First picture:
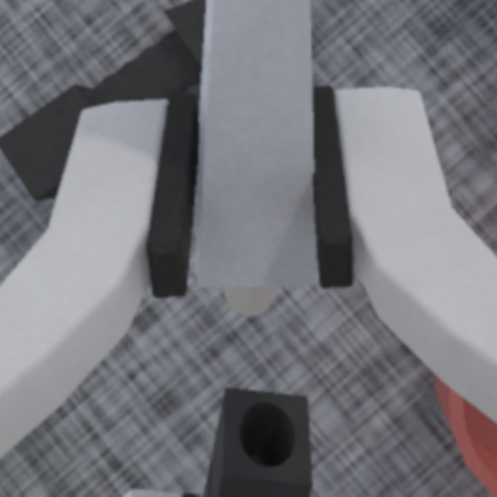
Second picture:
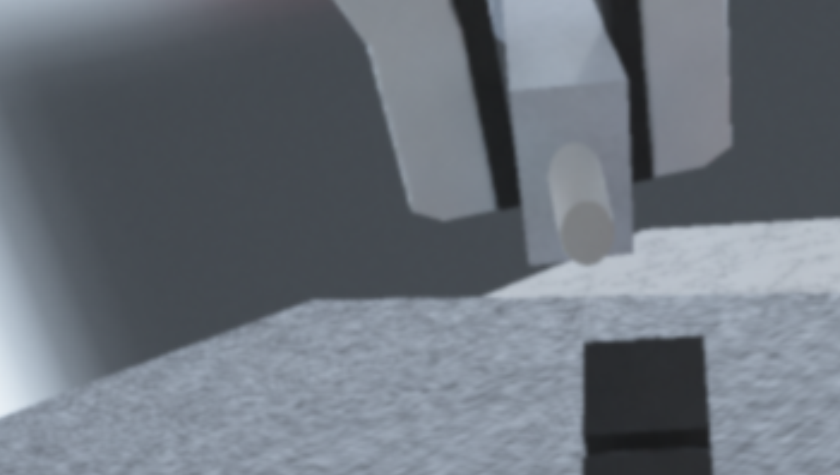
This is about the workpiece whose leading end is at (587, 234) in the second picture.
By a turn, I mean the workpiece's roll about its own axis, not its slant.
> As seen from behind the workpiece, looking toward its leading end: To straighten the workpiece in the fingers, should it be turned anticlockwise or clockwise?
clockwise
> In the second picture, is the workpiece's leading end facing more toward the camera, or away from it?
toward
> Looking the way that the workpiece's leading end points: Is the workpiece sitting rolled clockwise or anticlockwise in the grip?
anticlockwise
